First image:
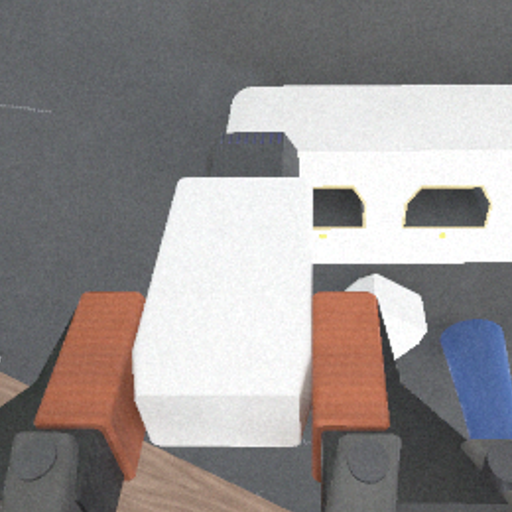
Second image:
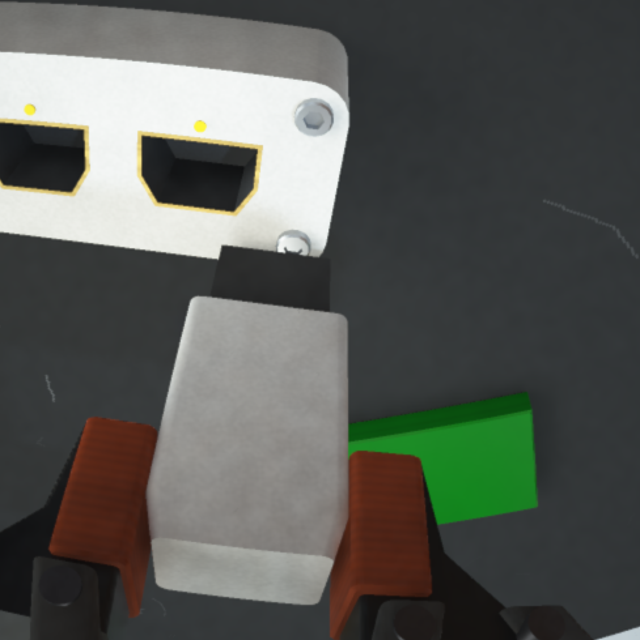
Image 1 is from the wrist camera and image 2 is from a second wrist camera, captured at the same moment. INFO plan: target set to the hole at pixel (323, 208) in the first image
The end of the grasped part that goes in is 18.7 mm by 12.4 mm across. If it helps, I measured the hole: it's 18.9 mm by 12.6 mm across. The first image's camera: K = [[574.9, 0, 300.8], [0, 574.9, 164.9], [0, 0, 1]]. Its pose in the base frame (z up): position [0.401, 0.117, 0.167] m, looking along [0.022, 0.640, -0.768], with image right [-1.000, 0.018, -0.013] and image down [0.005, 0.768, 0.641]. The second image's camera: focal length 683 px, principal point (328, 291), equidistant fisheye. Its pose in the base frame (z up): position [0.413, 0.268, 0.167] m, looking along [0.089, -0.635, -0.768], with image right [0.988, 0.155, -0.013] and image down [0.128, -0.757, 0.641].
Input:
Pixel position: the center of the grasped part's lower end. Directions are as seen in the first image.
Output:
(253, 155)

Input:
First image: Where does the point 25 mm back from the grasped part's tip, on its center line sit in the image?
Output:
(243, 245)

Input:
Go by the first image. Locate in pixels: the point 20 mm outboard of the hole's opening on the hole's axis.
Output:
(324, 276)

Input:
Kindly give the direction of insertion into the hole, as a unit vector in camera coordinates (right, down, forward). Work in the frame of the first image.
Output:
[0.01, -0.64, 0.77]

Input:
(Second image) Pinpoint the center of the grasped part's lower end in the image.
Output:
(272, 278)

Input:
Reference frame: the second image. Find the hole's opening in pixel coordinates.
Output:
(197, 175)

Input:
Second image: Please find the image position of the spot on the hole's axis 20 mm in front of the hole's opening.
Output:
(173, 247)

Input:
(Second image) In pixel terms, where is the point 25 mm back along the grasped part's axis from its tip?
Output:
(260, 383)

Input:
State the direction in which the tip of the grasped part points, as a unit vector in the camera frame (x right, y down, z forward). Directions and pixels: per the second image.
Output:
[0.01, -0.64, 0.77]

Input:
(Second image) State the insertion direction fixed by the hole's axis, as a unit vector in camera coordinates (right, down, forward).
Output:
[0.01, -0.64, 0.77]

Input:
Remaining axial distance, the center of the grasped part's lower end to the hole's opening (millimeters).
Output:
2 mm

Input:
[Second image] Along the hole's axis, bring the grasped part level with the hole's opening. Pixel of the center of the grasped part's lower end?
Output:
(273, 270)

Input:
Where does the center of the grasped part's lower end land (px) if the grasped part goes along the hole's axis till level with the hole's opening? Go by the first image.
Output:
(254, 148)

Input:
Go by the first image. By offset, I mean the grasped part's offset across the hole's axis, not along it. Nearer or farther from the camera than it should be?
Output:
nearer

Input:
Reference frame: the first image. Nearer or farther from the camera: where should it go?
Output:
farther

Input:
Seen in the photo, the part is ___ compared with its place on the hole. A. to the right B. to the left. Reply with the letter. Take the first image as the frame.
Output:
B
